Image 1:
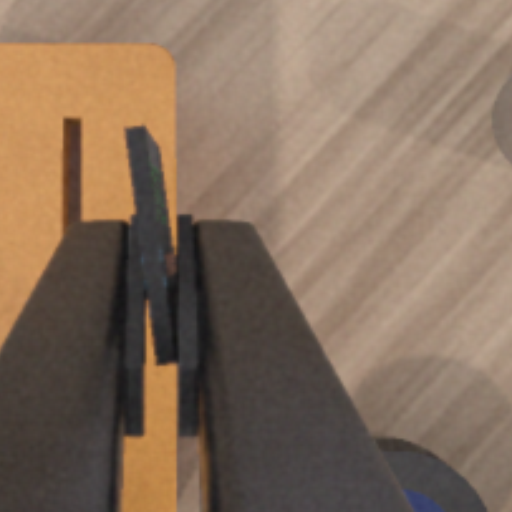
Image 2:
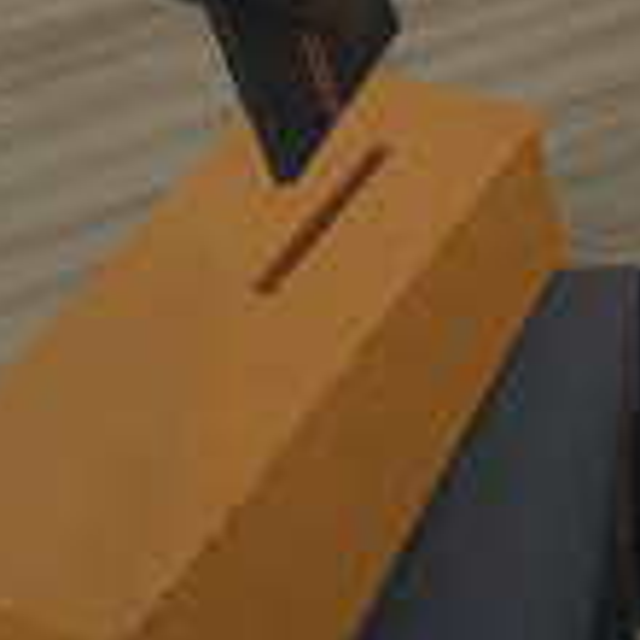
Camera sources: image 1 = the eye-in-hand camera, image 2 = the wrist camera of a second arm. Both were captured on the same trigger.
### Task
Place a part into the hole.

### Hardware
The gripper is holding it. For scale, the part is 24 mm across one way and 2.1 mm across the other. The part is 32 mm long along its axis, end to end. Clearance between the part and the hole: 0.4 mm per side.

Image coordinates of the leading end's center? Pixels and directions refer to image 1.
(164, 242)

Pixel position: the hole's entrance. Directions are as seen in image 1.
(71, 201)

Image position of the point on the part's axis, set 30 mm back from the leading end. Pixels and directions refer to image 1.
(151, 244)

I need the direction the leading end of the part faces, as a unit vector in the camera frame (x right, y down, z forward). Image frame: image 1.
[0.05, 0.08, 1.00]

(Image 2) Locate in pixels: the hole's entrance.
(325, 215)

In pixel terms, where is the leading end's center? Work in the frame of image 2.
(341, 104)

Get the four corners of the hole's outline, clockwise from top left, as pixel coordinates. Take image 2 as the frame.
(375, 141), (396, 146), (270, 295), (248, 289)

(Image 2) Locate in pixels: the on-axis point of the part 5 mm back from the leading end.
(326, 63)

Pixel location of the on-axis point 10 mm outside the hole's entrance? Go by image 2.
(301, 146)

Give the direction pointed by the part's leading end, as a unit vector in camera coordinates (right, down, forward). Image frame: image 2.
[0.17, 0.76, 0.62]

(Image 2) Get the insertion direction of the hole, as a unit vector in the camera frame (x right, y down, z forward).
[0.13, 0.76, 0.64]

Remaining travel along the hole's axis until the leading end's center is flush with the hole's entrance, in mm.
24.0 mm

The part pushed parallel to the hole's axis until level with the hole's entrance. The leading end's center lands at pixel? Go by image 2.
(397, 280)

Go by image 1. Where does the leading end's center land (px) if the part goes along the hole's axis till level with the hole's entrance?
(164, 242)

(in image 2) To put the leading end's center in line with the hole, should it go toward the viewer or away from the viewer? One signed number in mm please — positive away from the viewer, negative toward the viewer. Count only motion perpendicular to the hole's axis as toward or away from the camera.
13.8

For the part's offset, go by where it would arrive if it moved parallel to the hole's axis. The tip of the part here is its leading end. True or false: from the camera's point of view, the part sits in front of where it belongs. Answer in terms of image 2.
True

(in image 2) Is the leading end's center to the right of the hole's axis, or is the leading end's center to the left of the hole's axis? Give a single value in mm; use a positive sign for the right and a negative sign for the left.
5.1

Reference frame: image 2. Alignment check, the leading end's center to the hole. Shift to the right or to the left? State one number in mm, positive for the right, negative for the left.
-5.1

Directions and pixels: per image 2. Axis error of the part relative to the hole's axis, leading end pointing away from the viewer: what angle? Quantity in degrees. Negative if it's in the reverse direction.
-2

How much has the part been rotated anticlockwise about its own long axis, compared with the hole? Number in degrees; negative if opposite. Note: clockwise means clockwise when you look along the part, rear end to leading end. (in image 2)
8

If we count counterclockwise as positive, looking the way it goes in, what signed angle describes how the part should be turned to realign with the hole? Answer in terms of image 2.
-8°

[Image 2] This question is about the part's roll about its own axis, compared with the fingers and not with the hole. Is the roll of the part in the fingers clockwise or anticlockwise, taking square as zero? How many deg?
Anticlockwise, 8 deg

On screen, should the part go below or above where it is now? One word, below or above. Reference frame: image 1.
above

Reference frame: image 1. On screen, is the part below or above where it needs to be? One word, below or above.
below
